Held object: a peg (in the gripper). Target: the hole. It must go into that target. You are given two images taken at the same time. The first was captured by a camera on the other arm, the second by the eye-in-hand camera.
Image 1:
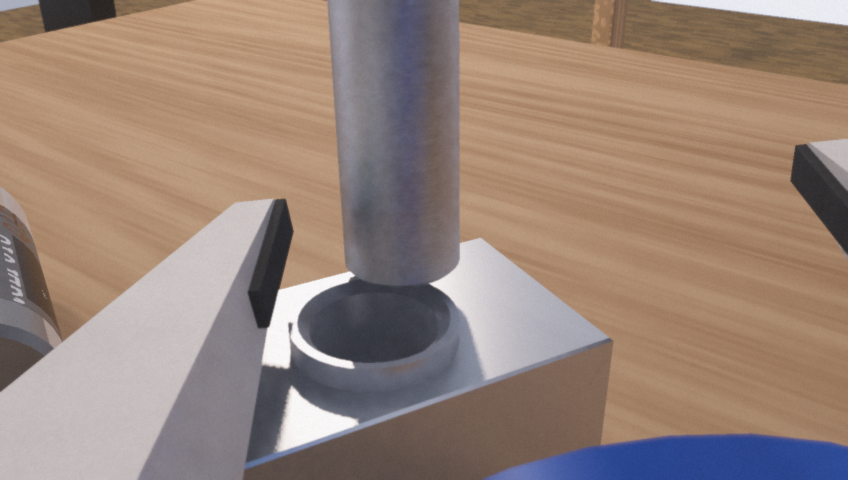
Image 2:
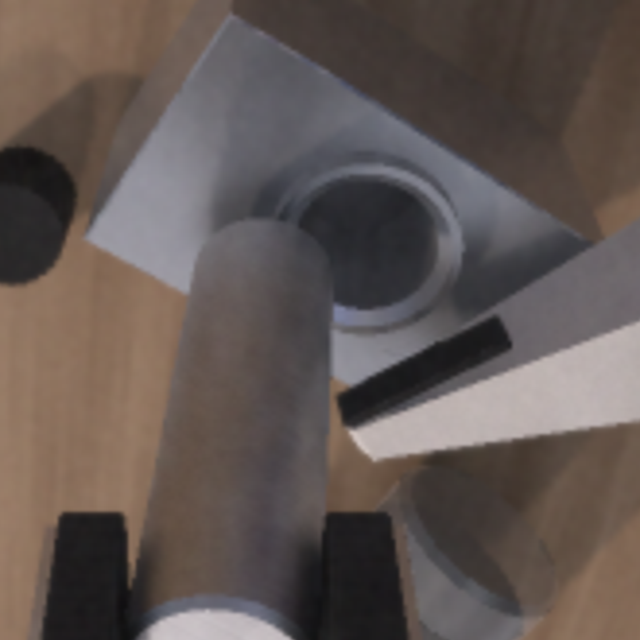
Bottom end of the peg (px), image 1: (402, 263)
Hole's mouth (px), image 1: (373, 317)
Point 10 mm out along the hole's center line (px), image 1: (371, 268)
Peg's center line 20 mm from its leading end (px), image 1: (399, 165)
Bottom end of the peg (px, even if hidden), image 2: (263, 276)
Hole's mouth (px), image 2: (366, 252)
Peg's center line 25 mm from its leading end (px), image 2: (253, 366)
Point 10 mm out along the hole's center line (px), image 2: (369, 283)
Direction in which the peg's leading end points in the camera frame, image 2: [0.08, -0.66, 0.75]
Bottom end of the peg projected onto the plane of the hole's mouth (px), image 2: (264, 270)
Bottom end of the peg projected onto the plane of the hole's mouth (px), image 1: (402, 272)
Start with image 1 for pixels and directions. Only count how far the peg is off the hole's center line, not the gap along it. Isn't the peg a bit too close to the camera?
No
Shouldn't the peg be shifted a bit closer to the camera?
Yes
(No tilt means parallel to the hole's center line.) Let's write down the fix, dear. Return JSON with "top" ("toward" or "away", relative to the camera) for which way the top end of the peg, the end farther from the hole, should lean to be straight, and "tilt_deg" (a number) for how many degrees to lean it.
{"top": "toward", "tilt_deg": 3}
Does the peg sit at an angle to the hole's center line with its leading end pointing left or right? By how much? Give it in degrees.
1° right
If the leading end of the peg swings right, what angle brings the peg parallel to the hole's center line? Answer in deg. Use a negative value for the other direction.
-1
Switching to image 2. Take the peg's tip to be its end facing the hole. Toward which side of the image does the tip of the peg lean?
Right
